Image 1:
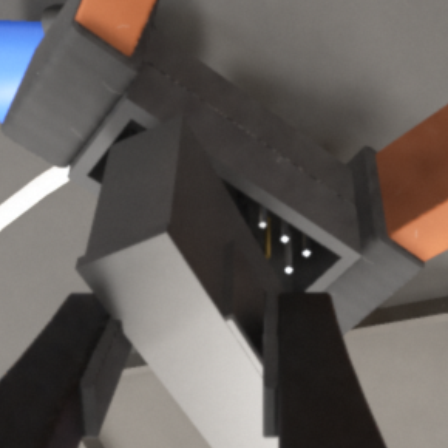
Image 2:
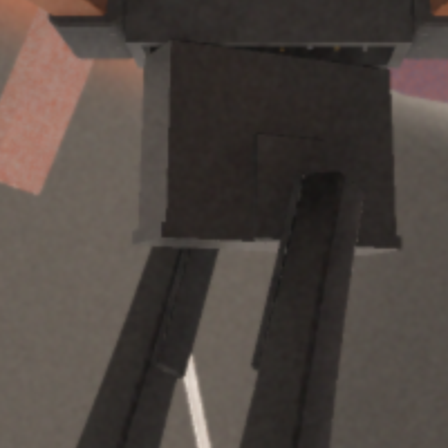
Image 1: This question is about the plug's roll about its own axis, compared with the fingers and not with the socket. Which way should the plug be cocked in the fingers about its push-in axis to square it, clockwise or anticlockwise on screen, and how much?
clockwise, 24°

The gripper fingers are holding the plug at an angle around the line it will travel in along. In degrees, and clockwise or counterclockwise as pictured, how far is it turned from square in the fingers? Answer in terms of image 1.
24 degrees, counterclockwise

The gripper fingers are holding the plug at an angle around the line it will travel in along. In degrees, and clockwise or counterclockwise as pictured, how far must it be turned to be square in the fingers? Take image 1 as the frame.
24 degrees, clockwise

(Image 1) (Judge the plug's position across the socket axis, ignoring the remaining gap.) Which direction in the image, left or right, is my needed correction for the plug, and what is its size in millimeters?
Right, 1.2 mm

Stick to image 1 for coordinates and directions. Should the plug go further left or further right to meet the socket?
right

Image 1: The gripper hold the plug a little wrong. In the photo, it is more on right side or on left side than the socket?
Left side

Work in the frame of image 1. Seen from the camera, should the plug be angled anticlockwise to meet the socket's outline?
Yes

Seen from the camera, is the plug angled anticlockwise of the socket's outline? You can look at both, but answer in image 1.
No

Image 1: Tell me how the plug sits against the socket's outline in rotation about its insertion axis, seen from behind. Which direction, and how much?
Clockwise, 27 degrees

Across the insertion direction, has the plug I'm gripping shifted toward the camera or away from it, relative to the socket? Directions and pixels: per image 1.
It has shifted away from the camera.

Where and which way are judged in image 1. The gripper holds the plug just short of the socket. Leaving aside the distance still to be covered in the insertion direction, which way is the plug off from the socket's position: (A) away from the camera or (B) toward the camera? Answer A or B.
A

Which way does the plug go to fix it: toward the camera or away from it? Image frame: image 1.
Toward the camera, 2.2 mm.
